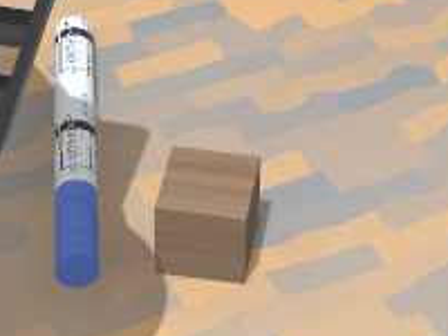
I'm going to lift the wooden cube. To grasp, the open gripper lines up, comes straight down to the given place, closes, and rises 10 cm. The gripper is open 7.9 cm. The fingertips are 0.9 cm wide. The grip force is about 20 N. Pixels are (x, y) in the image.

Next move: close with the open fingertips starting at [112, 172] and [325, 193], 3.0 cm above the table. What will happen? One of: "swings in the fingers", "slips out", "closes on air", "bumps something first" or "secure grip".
secure grip
